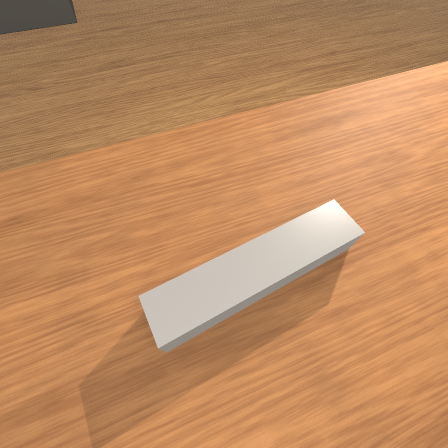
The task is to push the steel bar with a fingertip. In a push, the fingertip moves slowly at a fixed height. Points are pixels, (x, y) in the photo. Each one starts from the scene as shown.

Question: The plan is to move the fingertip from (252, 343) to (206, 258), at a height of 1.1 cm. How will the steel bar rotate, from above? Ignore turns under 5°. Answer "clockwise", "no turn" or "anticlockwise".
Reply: clockwise

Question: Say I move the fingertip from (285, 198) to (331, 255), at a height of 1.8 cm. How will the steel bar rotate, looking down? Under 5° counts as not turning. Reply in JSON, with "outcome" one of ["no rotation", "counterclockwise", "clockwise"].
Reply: {"outcome": "clockwise"}

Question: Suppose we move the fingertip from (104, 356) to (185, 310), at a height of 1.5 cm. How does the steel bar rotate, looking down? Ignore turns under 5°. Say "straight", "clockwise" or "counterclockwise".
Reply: straight

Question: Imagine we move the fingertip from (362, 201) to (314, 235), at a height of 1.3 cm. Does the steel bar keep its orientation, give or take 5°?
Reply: Yes

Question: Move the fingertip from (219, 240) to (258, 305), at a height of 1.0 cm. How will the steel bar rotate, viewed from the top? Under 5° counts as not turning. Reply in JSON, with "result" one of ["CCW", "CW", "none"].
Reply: {"result": "CCW"}

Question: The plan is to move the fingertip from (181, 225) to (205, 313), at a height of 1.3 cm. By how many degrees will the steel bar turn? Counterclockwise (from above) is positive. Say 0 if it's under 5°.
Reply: 27

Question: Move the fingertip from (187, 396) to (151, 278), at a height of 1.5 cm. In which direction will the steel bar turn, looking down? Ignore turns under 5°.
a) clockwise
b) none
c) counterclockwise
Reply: a

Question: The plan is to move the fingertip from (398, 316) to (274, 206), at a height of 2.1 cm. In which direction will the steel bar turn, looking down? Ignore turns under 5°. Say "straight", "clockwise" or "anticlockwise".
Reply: anticlockwise

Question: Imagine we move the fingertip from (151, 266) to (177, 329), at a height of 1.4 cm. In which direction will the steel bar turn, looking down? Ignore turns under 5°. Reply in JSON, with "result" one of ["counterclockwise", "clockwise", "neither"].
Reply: {"result": "counterclockwise"}

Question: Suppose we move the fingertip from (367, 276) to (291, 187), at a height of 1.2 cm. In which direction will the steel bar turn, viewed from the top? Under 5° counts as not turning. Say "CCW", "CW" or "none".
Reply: CCW

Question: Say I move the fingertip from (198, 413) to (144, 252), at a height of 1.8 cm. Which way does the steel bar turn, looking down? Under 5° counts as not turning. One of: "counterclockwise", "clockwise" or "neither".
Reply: clockwise

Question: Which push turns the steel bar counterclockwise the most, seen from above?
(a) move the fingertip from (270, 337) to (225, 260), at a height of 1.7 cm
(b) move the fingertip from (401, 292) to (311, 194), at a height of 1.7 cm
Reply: (b)
